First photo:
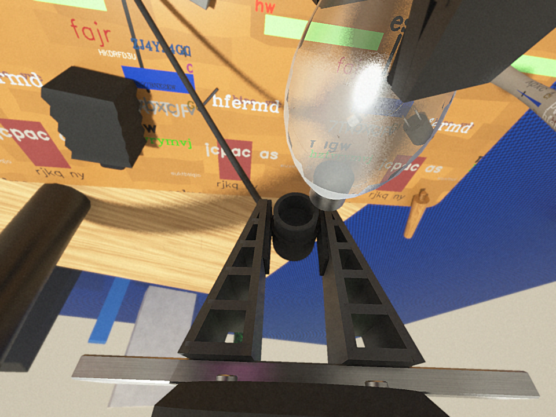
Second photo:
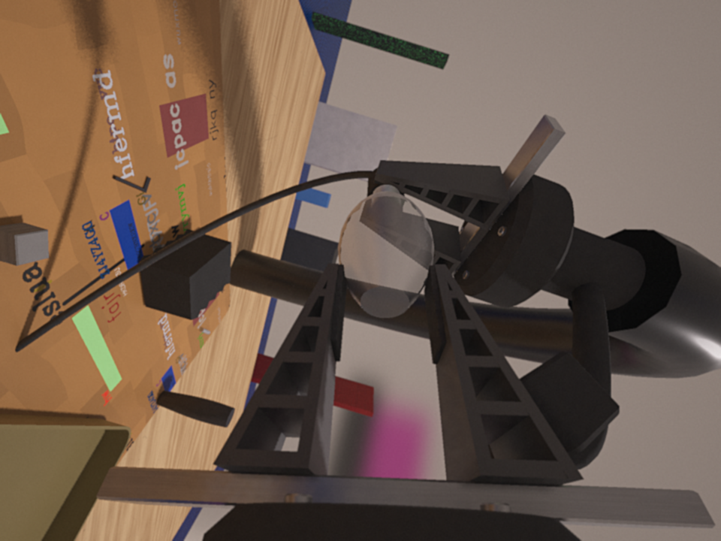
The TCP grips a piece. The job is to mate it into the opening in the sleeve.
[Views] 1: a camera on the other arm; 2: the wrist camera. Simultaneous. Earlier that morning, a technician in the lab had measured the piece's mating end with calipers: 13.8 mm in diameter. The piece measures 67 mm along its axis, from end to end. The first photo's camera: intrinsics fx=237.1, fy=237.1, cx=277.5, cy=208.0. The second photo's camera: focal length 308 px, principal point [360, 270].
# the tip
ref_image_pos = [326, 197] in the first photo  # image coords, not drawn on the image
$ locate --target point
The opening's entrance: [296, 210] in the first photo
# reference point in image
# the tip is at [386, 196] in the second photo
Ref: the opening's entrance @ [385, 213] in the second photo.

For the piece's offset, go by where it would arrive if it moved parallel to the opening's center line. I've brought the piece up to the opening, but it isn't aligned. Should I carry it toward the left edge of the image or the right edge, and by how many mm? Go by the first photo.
The left edge, 10.8 mm

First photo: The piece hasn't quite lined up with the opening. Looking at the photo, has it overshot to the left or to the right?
It has overshot to the right.

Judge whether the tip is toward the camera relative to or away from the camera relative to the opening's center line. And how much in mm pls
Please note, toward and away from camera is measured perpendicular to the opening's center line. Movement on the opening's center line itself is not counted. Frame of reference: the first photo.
Away, 6.3 mm

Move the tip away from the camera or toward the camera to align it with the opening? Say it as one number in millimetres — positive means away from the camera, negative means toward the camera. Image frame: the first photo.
-6.3

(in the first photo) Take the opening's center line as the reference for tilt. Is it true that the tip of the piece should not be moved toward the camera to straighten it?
Yes

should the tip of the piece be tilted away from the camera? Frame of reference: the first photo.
yes

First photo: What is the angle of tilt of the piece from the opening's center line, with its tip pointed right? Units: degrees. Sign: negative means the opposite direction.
-2.6

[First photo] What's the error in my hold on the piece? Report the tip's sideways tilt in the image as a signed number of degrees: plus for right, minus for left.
-2.6°
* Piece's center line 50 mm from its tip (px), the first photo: [374, 59]
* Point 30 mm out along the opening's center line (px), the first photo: [300, 156]
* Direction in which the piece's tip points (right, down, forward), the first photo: [-0.04, 0.55, 0.83]
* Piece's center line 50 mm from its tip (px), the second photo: [385, 267]
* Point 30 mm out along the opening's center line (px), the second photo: [386, 253]
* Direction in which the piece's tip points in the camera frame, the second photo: [0.07, -0.70, 0.71]
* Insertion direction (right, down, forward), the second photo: [0.05, -0.74, 0.67]
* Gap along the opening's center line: 3.5 mm
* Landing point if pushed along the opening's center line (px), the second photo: [386, 192]
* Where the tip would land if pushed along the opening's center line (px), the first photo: [325, 202]
